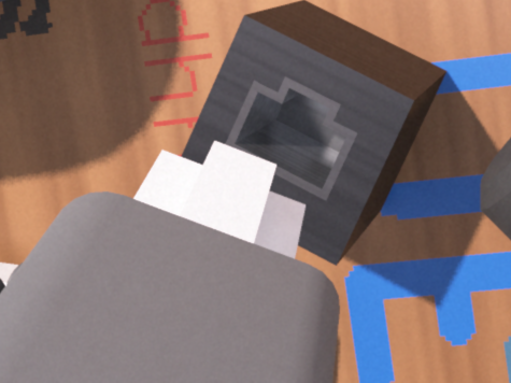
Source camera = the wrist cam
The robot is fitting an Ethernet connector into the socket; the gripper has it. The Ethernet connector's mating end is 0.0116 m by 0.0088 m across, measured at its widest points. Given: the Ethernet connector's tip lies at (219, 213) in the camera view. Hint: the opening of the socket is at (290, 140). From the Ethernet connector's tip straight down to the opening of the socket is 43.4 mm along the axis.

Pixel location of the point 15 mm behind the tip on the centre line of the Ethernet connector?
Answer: (177, 320)
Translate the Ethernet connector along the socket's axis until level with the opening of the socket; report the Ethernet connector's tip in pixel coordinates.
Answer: (360, 109)
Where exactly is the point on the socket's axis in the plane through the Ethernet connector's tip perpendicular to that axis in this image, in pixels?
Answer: (113, 259)
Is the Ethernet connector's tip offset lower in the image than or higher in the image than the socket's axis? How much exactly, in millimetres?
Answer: 4.1 mm higher
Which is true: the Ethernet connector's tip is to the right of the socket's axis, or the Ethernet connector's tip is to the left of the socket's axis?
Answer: Right
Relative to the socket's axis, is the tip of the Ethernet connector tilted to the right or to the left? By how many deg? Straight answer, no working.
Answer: 12° left
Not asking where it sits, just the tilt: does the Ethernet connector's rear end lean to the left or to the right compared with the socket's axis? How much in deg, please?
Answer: 12° right
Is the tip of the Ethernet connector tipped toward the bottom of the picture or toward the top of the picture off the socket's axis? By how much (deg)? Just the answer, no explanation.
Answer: 9° up
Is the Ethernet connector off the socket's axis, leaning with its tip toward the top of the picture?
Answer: Yes
